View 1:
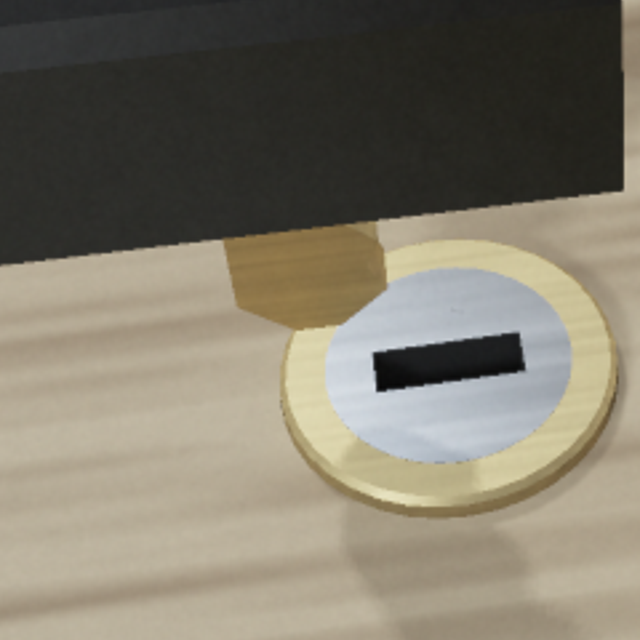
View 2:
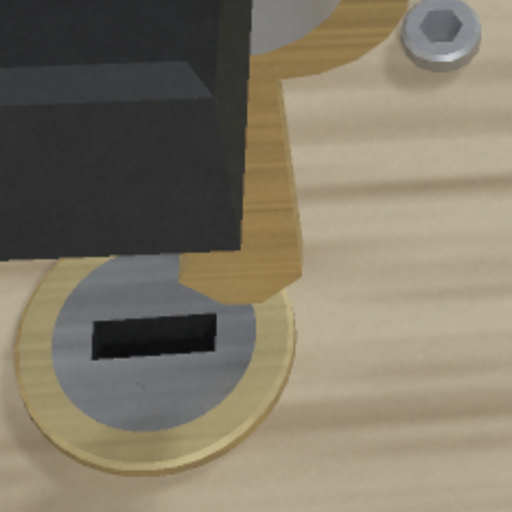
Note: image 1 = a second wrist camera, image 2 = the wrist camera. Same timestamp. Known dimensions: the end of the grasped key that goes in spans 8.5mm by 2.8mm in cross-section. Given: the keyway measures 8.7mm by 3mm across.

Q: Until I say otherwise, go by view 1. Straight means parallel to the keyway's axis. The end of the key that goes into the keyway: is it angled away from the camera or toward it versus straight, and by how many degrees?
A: Away from the camera, 6.1°

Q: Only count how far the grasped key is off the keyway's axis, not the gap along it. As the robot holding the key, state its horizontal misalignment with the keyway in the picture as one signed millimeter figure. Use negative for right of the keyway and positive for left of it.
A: +7.0 mm

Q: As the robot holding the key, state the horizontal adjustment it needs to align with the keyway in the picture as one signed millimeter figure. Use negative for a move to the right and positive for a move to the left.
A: -7.0 mm

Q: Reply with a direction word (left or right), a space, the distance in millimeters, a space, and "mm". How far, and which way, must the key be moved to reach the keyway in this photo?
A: right 7.0 mm
